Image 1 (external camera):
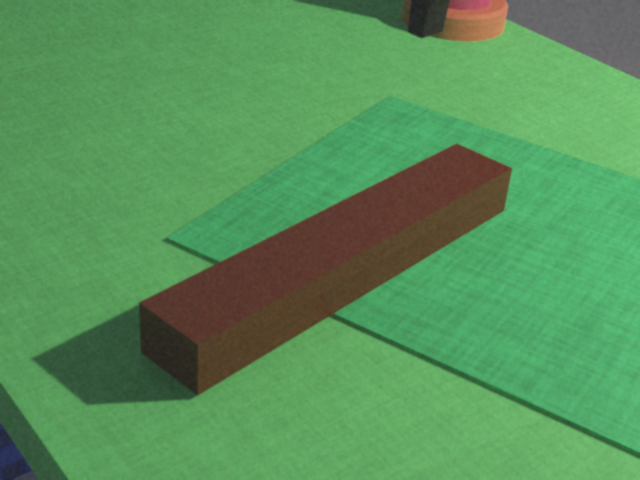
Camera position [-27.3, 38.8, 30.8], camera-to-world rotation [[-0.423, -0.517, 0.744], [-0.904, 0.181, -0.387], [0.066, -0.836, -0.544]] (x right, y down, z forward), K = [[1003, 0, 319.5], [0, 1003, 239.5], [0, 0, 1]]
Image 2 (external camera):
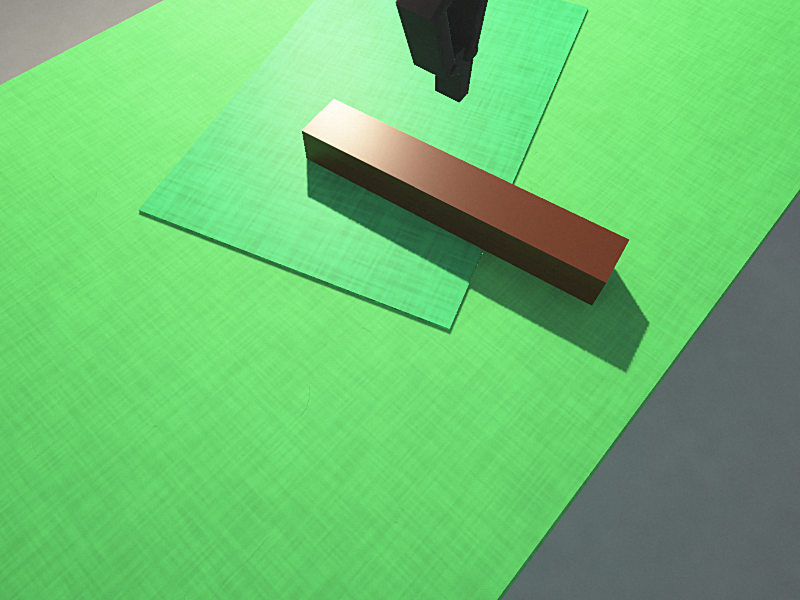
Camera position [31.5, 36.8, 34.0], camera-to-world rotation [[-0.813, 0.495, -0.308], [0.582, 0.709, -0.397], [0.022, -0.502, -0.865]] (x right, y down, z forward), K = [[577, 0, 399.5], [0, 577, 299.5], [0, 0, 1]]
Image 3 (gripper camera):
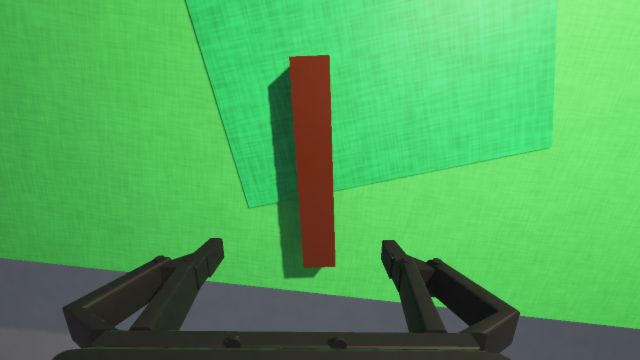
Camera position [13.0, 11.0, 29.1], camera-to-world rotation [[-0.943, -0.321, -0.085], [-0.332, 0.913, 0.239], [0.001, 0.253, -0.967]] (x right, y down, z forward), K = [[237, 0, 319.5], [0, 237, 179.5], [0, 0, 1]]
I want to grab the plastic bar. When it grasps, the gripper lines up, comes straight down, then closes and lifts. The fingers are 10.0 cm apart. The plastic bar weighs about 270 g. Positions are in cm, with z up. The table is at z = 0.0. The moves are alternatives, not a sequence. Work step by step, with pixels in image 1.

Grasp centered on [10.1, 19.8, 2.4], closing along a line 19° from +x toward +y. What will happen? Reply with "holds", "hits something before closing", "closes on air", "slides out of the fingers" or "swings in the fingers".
Open fingertips: [246, 217] and [382, 305]
Their height above the table: 2.4 cm
Way in: clear.
The fingers overlap it by 0.5 cm from their tips.
Width at the pads: 4.1 cm
Once gripped, the pads press on it head-on.
Weight: about 270 g
Center of mass: [346, 250], 3.1 cm horizontally from the middle of where it's gripped
The pads can hold that.
Answer: holds

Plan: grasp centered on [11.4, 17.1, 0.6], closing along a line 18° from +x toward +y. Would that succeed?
Open fingertips: [282, 225] and [412, 310]
Their height above the table: 0.6 cm
Way in: clear.
The fingers overlap it by 2.4 cm from their tips.
Width at the pads: 4.1 cm
Once gripped, the pads press on it head-on.
Weight: about 270 g
Center of mass: [346, 250], 0.2 cm horizontally from the middle of where it's gripped
The pads can hold that.
Answer: Yes

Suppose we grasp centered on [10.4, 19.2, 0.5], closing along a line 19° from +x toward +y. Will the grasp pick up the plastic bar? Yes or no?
Open fingertips: [254, 243] and [387, 331]
Their height above the table: 0.5 cm
Way in: clear.
The fingers overlap it by 2.4 cm from their tips.
Width at the pads: 4.1 cm
Once gripped, the pads press on it head-on.
Weight: about 270 g
Center of mass: [346, 250], 2.4 cm horizontally from the middle of where it's gripped
The pads can hold that.
Answer: Yes

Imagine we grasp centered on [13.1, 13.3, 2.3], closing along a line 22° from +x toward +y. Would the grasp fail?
Open fingertips: [328, 175] and [468, 247]
Their height above the table: 2.3 cm
Way in: clear.
The fingers overlap it by 0.6 cm from their tips.
Width at the pads: 4.0 cm
Once gripped, the pads press on it head-on.
Weight: about 270 g
Center of mass: [346, 250], 4.1 cm horizontally from the middle of where it's gripped
The pads can hold that.
Answer: No.
